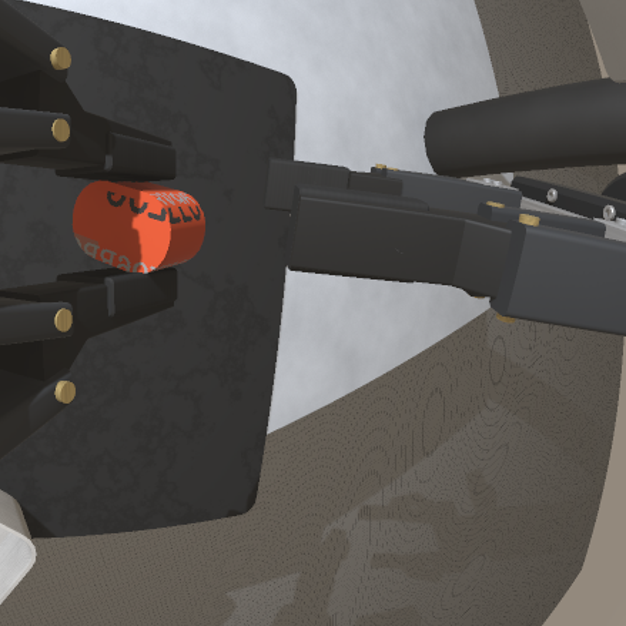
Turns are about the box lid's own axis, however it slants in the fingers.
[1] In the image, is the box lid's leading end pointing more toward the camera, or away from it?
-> Away
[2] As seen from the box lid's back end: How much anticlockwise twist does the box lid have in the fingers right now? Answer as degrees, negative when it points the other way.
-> -16
